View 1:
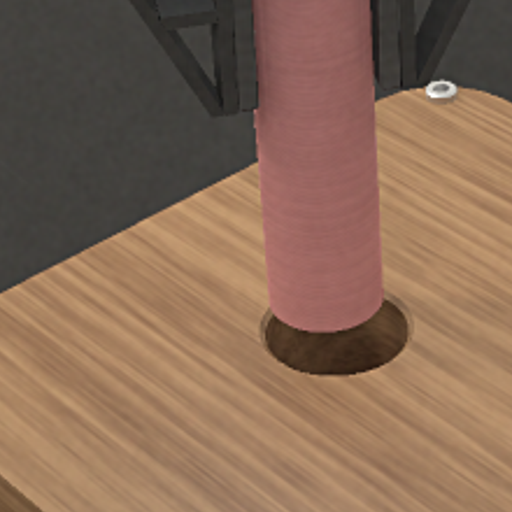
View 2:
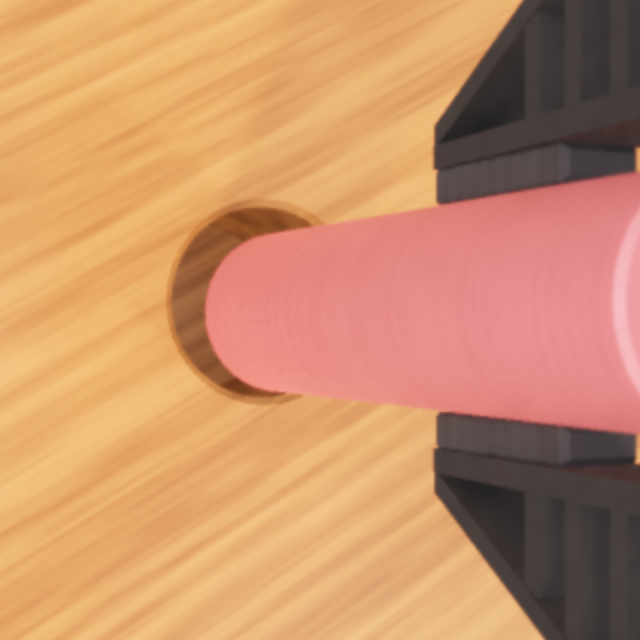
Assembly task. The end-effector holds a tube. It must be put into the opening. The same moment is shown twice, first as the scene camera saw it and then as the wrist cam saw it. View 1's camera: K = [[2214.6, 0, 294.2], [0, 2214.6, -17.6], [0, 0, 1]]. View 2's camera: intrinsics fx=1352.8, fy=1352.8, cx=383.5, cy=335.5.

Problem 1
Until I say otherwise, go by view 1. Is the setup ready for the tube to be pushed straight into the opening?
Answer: Yes. It's lined up and straight, so slide it straight in.
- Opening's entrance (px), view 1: (336,327)
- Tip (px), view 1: (326,296)
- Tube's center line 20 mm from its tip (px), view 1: (317,155)
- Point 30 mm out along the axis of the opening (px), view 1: (325,115)
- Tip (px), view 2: (280,312)
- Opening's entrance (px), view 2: (266,301)
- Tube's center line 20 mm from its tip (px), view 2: (380,310)
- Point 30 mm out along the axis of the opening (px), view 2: (418,292)
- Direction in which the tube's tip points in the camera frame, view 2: [-0.44, -0.01, 0.90]
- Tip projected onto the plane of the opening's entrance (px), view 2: (262,313)
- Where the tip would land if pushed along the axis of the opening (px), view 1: (327,326)
